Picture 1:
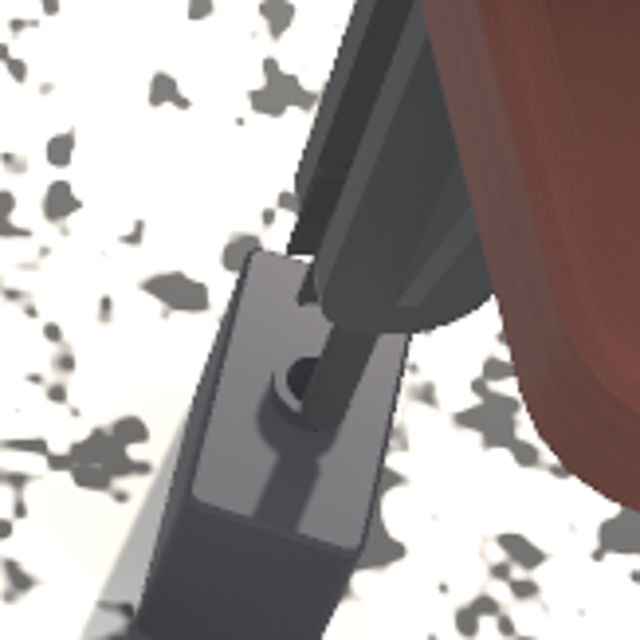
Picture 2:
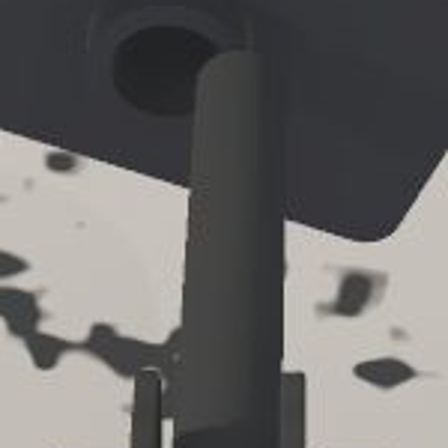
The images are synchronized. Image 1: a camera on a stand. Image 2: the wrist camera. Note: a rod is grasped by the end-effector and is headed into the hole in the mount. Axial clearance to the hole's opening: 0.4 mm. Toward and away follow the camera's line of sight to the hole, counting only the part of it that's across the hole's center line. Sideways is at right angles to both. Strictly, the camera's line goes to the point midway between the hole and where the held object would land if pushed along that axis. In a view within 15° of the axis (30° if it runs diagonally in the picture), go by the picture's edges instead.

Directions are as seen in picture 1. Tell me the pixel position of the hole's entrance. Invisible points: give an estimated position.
(314, 382)
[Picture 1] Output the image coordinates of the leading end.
(320, 413)
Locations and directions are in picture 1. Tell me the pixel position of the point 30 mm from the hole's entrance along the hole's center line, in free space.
(361, 270)
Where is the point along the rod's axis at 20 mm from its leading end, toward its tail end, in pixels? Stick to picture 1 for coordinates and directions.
(352, 339)
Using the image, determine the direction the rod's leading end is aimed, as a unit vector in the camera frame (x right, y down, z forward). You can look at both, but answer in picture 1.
[-0.06, 0.63, 0.77]
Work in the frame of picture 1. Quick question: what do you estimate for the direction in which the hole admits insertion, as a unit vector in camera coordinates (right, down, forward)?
[-0.05, 0.62, 0.78]
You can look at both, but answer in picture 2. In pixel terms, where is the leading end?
(242, 78)
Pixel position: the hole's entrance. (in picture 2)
(168, 71)
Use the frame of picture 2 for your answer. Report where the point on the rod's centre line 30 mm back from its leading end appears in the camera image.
(227, 416)
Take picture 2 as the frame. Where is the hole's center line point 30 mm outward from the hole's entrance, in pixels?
(146, 410)
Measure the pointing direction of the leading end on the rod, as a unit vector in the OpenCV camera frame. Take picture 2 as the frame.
[0.03, -0.67, 0.74]
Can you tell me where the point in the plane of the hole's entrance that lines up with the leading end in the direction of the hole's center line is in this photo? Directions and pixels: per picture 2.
(242, 74)
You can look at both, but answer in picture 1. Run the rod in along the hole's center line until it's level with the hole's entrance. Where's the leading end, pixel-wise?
(320, 414)
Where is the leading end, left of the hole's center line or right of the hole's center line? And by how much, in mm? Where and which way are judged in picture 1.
right, 2 mm
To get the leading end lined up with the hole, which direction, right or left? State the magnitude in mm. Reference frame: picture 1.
left, 2 mm
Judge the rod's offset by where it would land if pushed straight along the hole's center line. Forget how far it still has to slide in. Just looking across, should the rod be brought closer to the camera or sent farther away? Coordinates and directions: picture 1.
farther away
